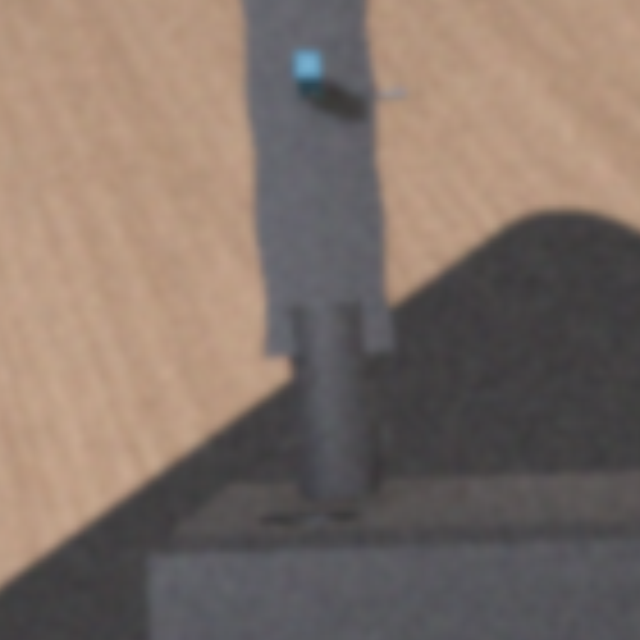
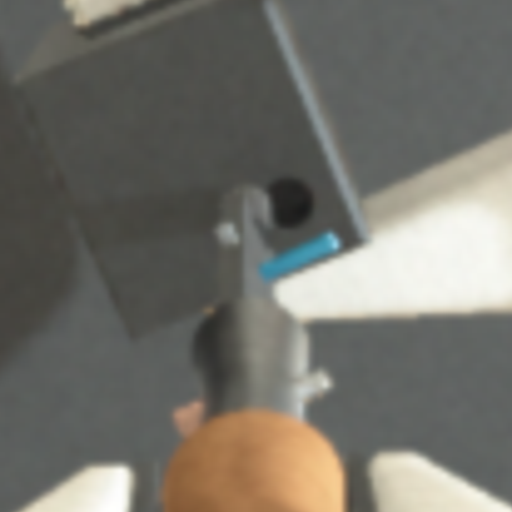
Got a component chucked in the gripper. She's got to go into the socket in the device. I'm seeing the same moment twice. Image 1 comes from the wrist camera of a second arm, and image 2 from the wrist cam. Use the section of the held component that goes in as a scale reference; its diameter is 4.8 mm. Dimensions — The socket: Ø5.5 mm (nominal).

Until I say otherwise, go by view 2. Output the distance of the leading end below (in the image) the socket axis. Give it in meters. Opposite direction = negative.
0.0000
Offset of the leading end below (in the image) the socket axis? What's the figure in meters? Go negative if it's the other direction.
0.0000
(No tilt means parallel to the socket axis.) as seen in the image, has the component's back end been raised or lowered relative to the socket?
it's been lowered.
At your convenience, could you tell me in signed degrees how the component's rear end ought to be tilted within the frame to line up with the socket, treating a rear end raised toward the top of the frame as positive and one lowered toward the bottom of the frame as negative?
+3°
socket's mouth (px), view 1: (308, 518)
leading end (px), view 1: (340, 494)
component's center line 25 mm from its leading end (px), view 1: (309, 71)
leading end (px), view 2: (246, 206)
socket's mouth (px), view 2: (287, 204)
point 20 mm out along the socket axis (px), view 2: (293, 253)
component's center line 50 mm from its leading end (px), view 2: (251, 387)
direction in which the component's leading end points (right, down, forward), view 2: [-0.08, -0.27, 0.96]
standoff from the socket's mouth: 0.0008 m
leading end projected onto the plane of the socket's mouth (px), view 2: (246, 205)
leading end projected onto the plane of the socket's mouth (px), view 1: (340, 508)
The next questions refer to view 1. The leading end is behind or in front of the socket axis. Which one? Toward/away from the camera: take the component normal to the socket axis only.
behind
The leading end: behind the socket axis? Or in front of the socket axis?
behind
